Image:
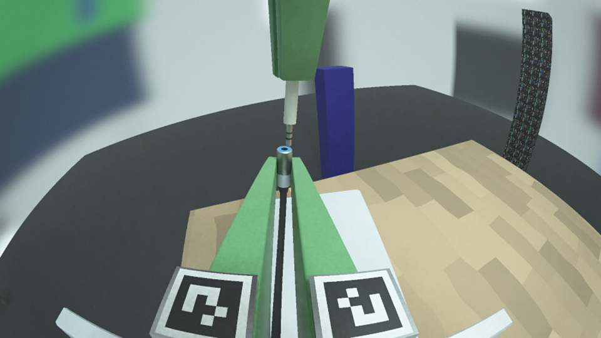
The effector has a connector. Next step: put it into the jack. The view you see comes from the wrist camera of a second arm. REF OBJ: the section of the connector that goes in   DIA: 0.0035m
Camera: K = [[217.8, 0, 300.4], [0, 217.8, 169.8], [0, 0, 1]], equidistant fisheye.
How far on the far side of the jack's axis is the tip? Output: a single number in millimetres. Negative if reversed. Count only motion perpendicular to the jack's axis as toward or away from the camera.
5

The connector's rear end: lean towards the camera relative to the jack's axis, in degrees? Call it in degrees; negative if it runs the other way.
-1

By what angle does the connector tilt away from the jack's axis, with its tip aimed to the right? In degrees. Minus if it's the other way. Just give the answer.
-1

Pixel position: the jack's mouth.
[284, 149]

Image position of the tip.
[288, 145]

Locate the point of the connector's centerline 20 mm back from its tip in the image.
[290, 112]

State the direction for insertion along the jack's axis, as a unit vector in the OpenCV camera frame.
[-0.06, 0.85, 0.52]

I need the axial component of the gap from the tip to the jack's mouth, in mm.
0

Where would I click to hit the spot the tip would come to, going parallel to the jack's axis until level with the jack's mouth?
[288, 145]

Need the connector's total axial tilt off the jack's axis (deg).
2
